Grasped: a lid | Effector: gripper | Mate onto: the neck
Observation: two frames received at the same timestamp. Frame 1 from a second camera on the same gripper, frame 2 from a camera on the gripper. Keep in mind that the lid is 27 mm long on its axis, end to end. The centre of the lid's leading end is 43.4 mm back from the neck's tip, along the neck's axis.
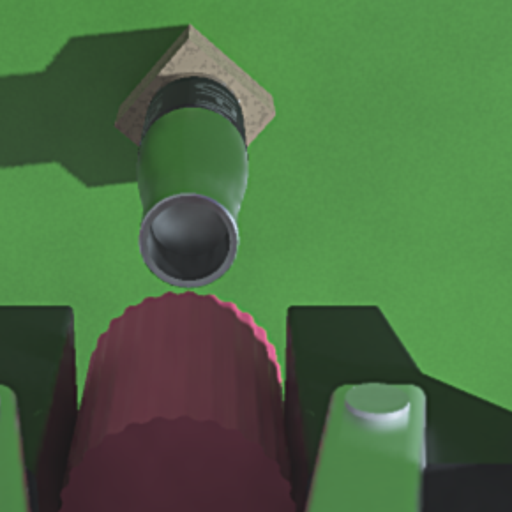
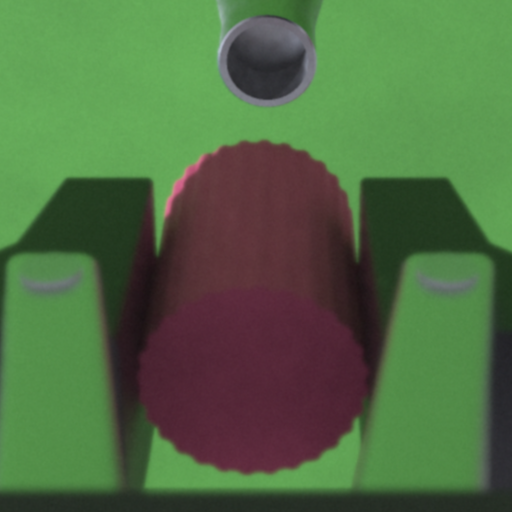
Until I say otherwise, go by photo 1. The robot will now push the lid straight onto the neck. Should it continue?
Yes. It's lined up and straight, so slide it straight on.
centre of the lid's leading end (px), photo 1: [184, 380]
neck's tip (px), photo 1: [188, 242]
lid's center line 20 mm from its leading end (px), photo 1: [179, 480]
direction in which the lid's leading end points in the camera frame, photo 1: [0.00, -0.37, 0.93]
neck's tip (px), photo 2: [267, 62]
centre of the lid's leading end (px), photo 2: [258, 224]
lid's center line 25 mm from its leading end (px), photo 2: [253, 371]
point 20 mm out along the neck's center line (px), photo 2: [264, 125]
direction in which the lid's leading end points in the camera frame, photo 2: [0.00, -0.46, 0.89]
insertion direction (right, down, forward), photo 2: [0.00, -0.46, 0.89]
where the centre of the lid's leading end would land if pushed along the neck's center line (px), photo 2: [265, 64]
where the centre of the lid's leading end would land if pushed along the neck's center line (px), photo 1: [190, 240]

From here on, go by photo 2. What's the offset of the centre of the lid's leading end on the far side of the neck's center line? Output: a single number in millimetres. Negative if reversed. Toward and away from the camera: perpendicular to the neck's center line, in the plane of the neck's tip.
0.2

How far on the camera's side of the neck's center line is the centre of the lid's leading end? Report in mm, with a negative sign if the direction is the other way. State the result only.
-0.2

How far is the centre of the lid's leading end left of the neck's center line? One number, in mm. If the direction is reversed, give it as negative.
0.2

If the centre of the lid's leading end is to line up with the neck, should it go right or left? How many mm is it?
right, 0.2 mm
